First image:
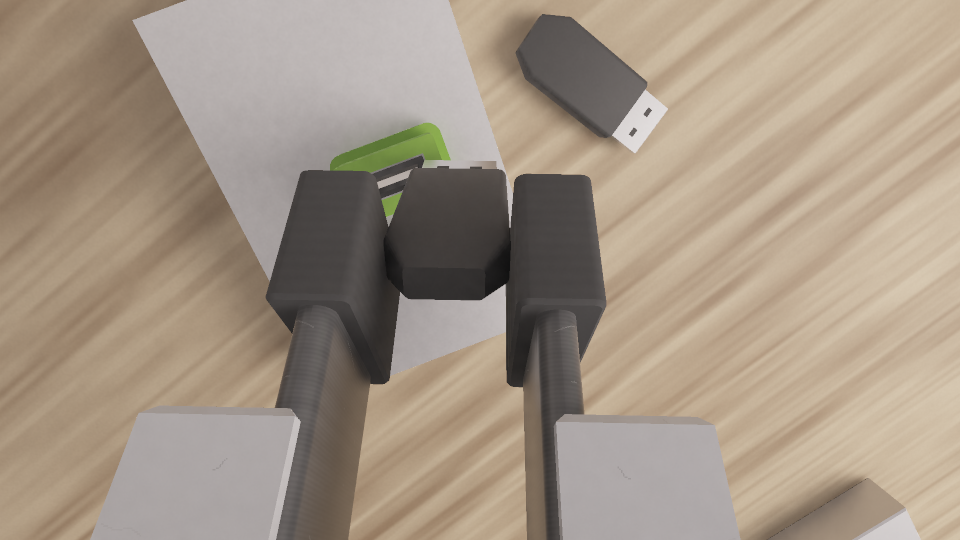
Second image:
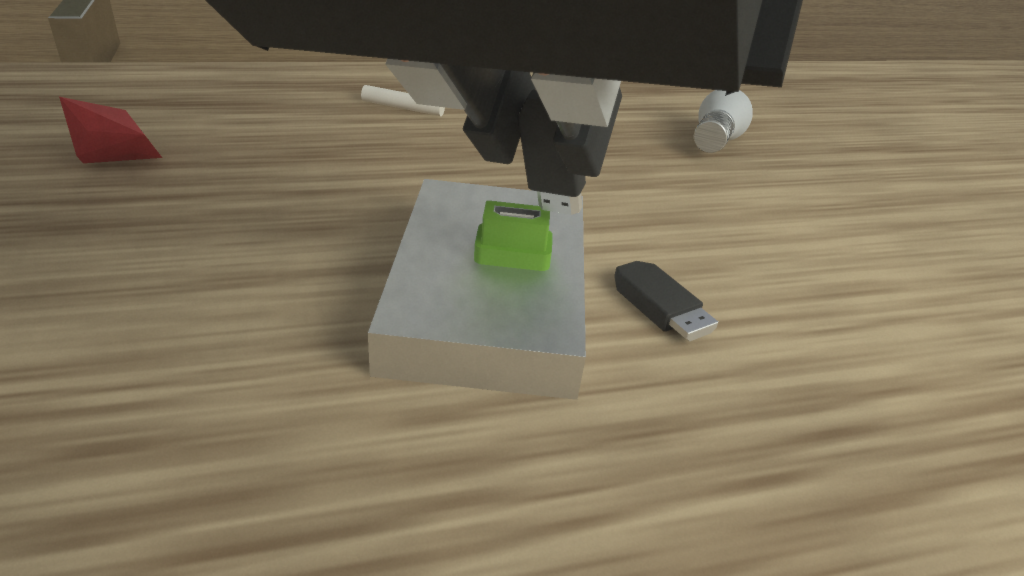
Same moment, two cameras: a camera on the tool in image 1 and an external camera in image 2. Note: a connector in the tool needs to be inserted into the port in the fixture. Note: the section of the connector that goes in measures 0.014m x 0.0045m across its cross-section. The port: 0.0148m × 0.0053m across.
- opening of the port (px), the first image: (392, 180)
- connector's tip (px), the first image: (460, 171)
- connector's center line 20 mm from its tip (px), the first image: (454, 213)
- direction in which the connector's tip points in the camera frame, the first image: [0.02, -0.52, 0.86]
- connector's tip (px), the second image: (559, 208)
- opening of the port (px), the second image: (517, 212)
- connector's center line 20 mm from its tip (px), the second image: (553, 157)
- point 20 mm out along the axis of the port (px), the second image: (522, 157)
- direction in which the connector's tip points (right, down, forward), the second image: [0.14, 0.68, 0.72]
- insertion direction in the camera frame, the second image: [-0.08, 0.79, 0.60]
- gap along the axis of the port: 4.7 mm
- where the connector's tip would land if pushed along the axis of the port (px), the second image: (557, 221)
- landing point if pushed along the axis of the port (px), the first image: (458, 168)
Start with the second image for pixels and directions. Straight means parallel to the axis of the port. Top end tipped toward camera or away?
toward
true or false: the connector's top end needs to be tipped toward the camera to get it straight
false
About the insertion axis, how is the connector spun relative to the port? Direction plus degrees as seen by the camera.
CW 20°
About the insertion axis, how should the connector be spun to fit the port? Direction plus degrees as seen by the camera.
CCW 20°
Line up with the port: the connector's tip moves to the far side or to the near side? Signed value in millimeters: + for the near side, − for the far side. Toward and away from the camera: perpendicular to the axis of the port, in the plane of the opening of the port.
-2.2
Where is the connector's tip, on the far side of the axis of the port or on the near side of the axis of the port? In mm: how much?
2.2 mm to the near side
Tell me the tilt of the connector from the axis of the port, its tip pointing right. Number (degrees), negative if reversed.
12
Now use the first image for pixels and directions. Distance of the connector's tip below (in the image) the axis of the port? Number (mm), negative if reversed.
-2.1
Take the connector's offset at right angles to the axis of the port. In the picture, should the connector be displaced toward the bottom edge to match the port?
Yes
